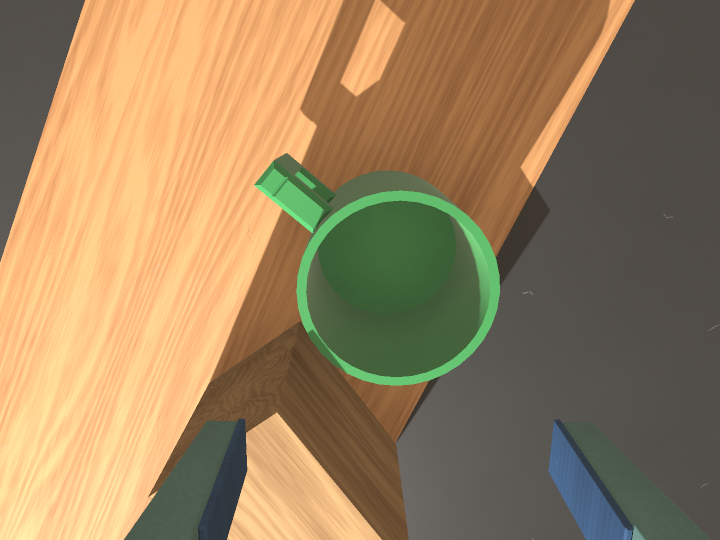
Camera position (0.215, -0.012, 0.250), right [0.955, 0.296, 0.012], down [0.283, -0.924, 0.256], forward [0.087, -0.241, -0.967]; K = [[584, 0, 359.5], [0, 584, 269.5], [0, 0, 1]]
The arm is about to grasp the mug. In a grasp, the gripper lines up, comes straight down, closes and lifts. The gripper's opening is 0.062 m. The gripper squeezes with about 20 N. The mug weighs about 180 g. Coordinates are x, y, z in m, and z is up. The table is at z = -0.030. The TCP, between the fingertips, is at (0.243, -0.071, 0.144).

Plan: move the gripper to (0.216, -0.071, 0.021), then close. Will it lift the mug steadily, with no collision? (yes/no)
yes

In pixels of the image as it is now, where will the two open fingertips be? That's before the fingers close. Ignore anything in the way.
(232, 260) and (386, 261)

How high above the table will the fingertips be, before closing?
0.051 m

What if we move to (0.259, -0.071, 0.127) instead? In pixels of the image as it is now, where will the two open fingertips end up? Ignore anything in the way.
(324, 422) and (589, 423)

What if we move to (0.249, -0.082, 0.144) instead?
(260, 494) and (557, 495)

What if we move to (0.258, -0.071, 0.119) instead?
(323, 403) and (572, 404)

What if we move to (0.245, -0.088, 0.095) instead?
(267, 402) and (479, 403)

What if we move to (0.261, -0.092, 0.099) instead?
(315, 435) and (530, 436)

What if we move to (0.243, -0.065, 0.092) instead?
(284, 325) and (500, 327)
